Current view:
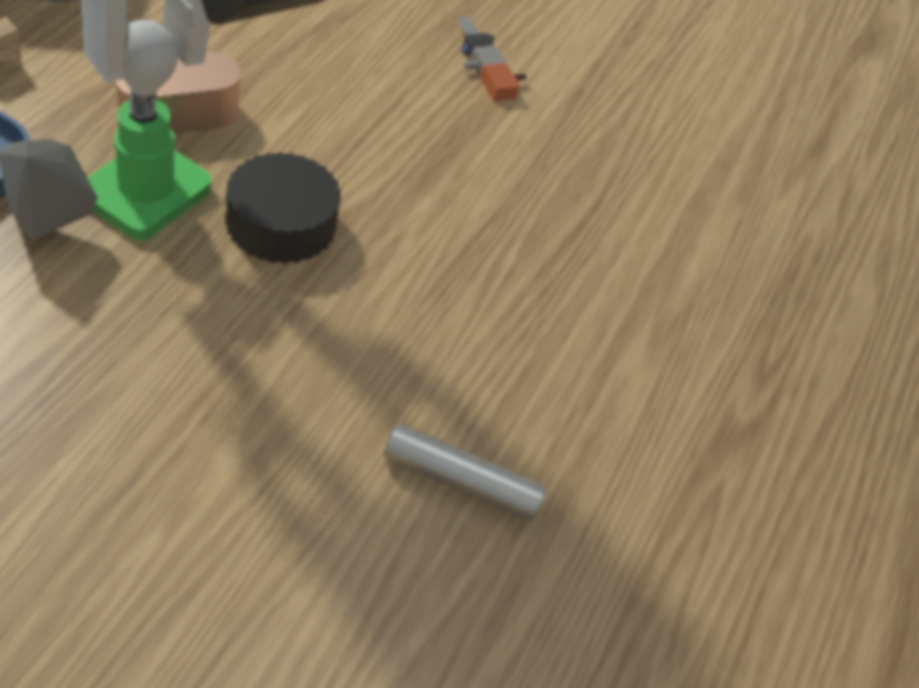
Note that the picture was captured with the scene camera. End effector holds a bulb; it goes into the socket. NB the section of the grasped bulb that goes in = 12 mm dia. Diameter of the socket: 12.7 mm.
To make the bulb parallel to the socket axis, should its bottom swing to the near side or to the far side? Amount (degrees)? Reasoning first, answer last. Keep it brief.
If it were straight, the bulb would be seen about 52° from end-on
It's seen about 55° from end-on
Its top leans 55 - 52 = 3° to the far side, so its bottom points to the near side
Answer: 3 deg to the far side

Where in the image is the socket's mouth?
[143, 114]

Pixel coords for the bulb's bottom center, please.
[142, 110]

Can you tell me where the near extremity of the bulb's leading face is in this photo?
[142, 118]

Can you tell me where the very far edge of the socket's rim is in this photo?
[143, 105]

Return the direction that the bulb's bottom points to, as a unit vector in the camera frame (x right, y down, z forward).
[-0.15, 0.60, 0.78]

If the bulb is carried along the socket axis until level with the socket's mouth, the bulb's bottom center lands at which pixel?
[142, 112]
